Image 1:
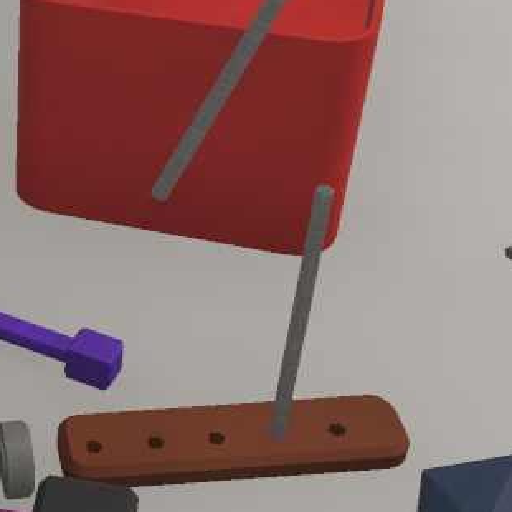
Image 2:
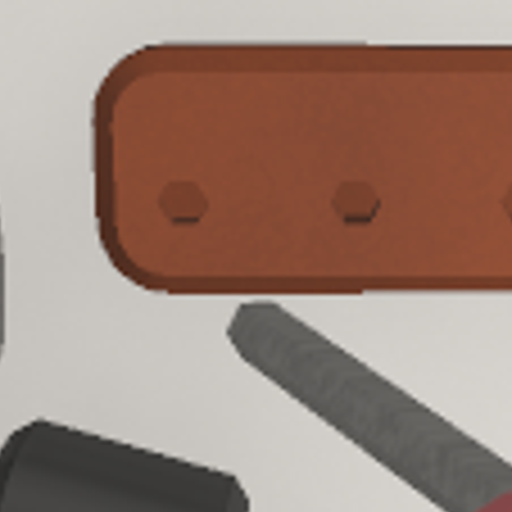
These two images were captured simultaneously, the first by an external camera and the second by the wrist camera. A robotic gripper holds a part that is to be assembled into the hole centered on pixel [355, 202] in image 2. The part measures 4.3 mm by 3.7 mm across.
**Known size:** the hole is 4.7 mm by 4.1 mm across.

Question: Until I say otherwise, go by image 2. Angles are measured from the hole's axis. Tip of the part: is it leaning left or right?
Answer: Left.

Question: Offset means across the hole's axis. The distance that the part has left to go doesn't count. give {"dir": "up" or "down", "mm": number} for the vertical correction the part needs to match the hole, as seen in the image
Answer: {"dir": "down", "mm": 3}

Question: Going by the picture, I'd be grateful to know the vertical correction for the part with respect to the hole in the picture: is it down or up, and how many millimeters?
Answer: Down, 3 mm

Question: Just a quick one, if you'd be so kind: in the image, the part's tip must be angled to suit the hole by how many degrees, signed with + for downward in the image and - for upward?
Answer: +4°

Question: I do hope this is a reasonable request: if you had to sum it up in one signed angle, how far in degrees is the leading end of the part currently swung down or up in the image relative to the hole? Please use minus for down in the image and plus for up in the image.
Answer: +4°
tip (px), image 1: (158, 195)
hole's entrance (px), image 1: (155, 442)
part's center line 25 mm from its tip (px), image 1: (212, 105)
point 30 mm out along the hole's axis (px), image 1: (165, 353)
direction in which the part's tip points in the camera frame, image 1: [-0.36, 0.71, 0.60]
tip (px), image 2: (255, 328)
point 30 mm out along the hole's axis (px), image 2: (347, 256)
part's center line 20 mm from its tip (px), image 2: (360, 404)
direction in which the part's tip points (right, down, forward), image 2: [-0.46, -0.31, 0.83]
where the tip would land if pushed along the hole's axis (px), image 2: (299, 174)
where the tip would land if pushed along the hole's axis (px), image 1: (133, 436)
